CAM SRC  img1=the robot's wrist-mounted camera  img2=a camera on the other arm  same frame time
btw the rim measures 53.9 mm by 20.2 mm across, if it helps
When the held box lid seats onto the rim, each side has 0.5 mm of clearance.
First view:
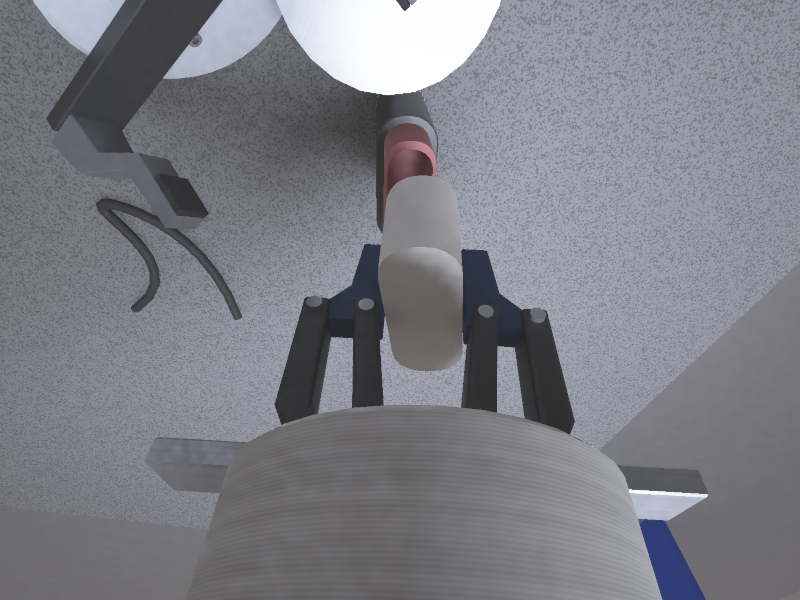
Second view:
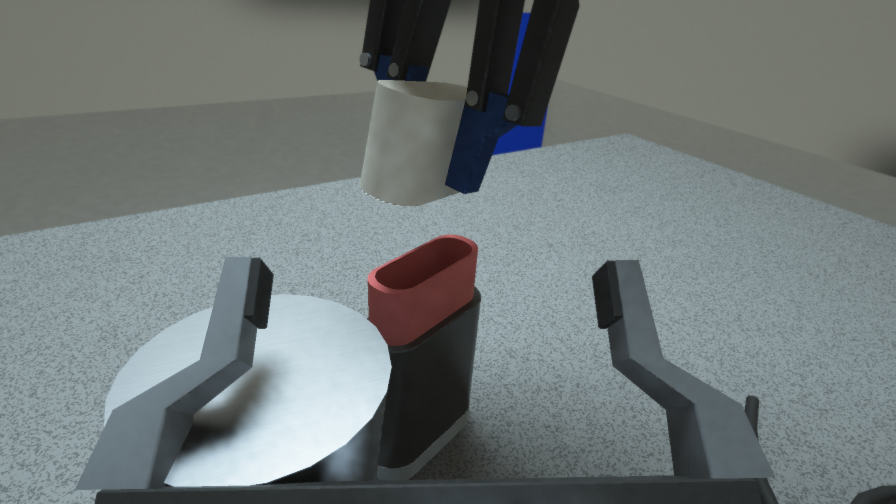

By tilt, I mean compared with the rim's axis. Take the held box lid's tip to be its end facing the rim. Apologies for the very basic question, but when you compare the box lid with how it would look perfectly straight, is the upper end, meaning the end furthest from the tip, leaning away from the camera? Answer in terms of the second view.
Yes
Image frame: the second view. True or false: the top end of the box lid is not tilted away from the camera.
False
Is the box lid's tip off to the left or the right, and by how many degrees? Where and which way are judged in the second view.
The left, 10°
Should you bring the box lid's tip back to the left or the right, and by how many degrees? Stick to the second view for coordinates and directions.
The right, 10°
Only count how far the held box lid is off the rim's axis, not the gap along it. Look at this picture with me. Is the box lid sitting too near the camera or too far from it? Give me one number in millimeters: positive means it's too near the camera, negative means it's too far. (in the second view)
-3.1 mm
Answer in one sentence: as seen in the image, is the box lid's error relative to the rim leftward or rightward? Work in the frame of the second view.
Its error is leftward.
